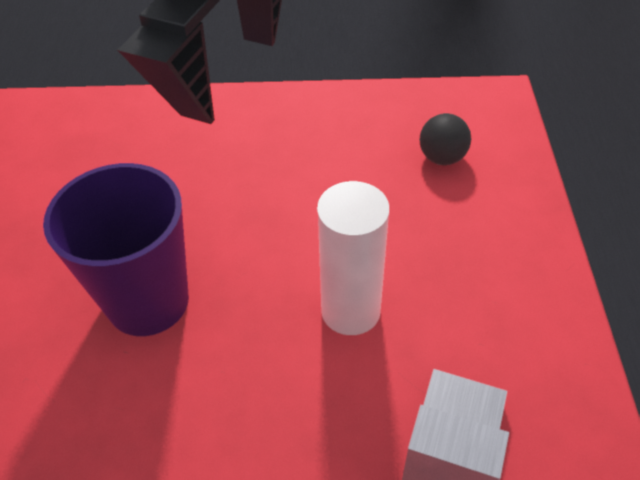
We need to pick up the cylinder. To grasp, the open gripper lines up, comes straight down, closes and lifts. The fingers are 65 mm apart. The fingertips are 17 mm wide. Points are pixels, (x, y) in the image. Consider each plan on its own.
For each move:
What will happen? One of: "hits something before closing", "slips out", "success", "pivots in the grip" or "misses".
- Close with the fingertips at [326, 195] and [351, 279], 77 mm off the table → success
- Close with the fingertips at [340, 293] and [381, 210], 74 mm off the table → success
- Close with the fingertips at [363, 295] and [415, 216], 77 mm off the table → slips out
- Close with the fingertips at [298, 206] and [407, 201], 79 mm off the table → slips out
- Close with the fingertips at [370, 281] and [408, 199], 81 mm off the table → slips out
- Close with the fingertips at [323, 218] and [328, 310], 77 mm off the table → hits something before closing
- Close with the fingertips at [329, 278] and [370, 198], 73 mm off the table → success
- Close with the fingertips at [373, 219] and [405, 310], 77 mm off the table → hits something before closing
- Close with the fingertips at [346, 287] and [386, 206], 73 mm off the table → success
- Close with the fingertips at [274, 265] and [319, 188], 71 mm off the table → misses
